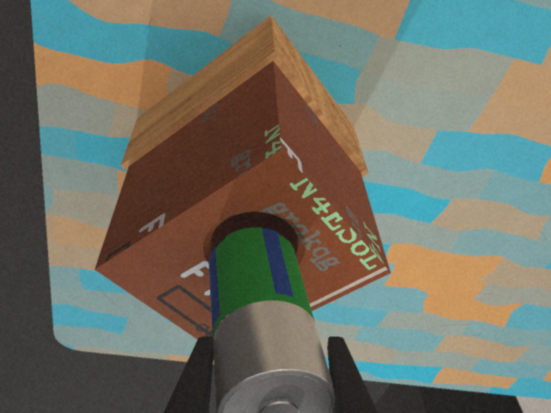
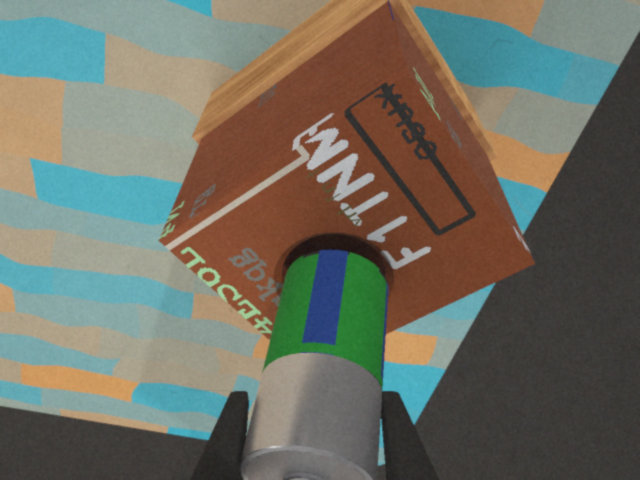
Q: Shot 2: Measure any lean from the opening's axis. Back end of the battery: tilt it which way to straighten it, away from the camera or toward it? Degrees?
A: Toward the camera, 6°
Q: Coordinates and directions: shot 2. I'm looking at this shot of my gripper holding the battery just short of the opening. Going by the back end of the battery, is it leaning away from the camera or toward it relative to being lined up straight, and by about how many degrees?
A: Away from the camera, 6°
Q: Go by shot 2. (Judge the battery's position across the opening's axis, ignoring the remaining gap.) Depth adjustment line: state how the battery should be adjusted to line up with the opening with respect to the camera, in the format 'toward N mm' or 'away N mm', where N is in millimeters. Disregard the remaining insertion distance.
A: away 1.4 mm
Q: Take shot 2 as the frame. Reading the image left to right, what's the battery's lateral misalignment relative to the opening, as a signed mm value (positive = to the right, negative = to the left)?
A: +0.7 mm
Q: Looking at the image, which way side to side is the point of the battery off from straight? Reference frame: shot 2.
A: Right
